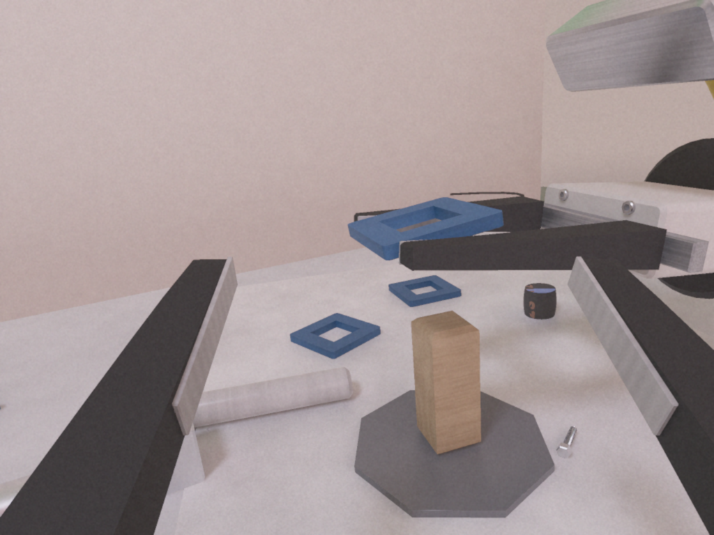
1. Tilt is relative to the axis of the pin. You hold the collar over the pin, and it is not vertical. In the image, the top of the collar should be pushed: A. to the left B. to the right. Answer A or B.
B

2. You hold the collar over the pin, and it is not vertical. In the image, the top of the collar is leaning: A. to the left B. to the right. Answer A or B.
A

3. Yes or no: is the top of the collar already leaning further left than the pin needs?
yes

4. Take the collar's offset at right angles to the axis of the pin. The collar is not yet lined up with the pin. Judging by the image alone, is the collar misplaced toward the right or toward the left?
Toward the left

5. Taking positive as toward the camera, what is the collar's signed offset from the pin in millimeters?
+3 mm

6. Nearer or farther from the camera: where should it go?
farther

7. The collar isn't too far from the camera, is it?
No, it isn't.

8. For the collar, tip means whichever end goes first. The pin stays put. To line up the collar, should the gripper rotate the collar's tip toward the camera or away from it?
Rotate the tip 2.1° toward the camera.

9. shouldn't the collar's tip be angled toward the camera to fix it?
yes

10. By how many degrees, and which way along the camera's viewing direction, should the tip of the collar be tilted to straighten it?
2.1° toward the camera
